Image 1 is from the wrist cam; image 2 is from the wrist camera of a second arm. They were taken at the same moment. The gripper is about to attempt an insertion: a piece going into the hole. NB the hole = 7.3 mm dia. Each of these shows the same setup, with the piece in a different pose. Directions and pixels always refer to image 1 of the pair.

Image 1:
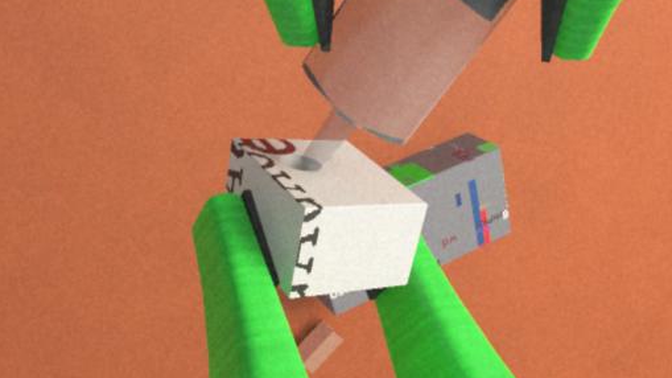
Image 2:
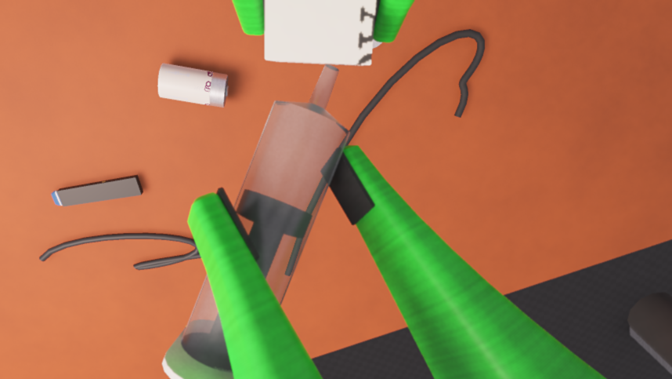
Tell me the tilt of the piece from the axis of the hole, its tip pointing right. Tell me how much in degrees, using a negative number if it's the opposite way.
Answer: -24

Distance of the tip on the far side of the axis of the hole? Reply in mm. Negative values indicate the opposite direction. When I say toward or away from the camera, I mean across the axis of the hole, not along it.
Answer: -2
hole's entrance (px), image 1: (300,162)

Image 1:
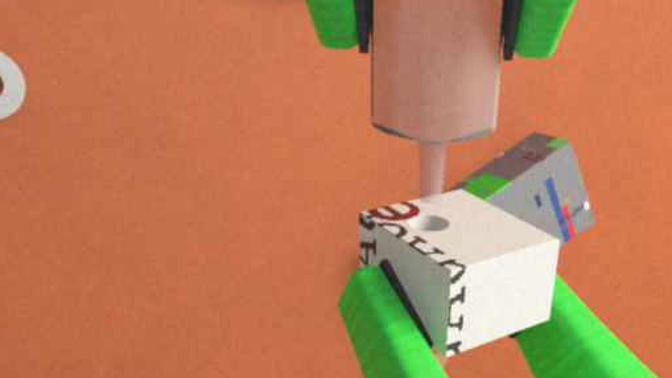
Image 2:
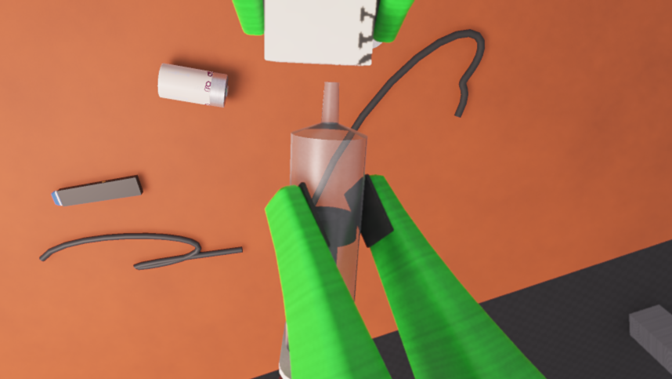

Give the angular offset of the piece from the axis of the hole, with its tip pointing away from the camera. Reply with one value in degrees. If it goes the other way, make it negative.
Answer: 0

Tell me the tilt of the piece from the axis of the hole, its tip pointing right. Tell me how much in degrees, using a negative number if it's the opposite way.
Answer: 0

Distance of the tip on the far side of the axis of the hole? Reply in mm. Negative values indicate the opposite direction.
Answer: 0
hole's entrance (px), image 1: (429,223)

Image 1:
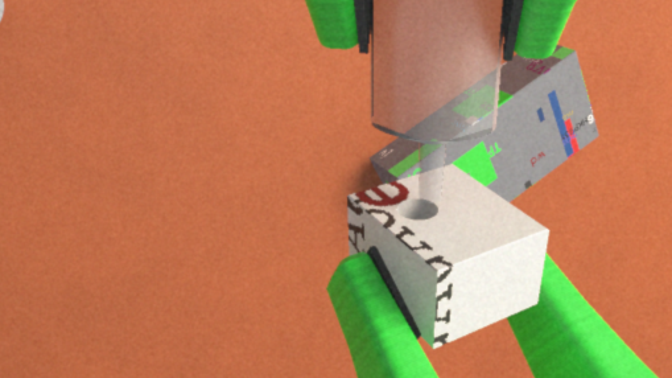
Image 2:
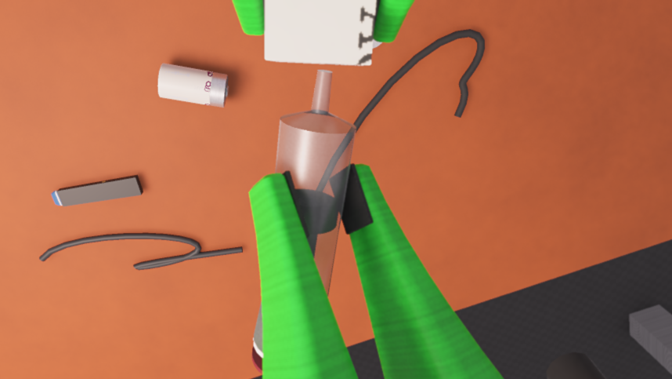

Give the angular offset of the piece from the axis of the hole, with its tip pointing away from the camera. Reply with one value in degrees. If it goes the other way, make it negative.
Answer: -8

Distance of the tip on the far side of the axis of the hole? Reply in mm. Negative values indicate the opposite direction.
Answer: 0
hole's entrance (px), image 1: (417,209)

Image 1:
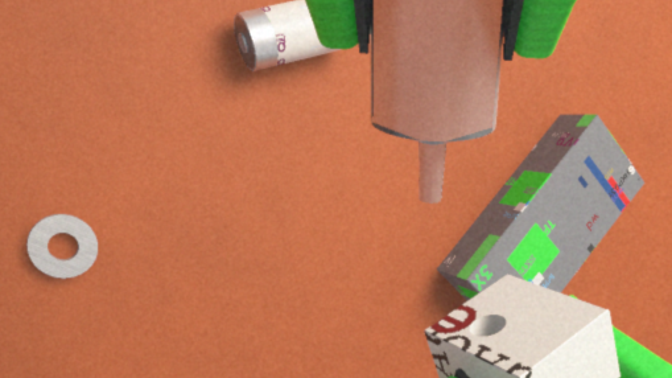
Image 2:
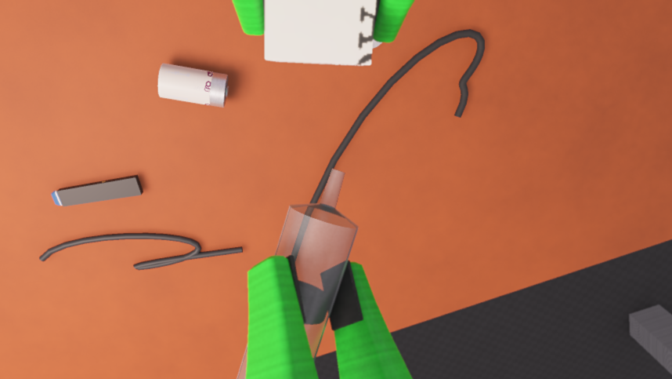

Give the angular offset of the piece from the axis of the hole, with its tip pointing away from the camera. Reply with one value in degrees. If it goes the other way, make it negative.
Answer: 0

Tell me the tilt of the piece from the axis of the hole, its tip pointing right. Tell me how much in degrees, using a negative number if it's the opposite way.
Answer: -17
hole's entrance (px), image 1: (487,325)

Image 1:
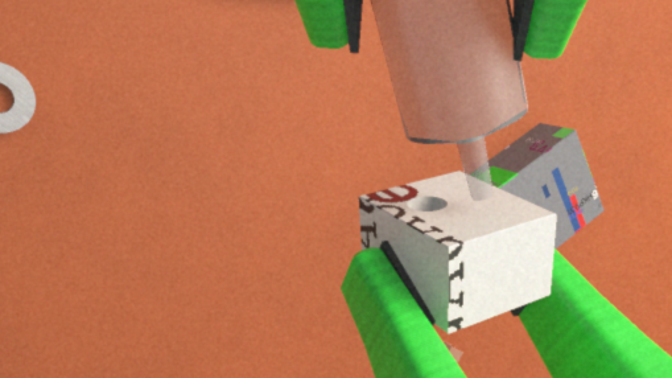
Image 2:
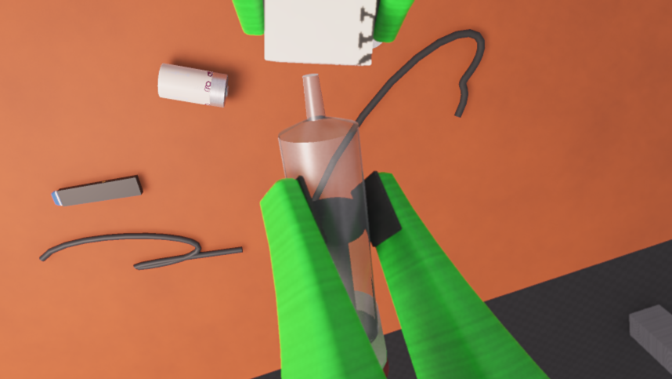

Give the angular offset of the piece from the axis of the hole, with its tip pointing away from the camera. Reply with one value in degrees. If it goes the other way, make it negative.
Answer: 0

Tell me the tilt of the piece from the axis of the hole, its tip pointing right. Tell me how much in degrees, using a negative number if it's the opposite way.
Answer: 13

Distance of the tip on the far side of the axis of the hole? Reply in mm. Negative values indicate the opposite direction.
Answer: -4
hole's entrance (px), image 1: (427,203)
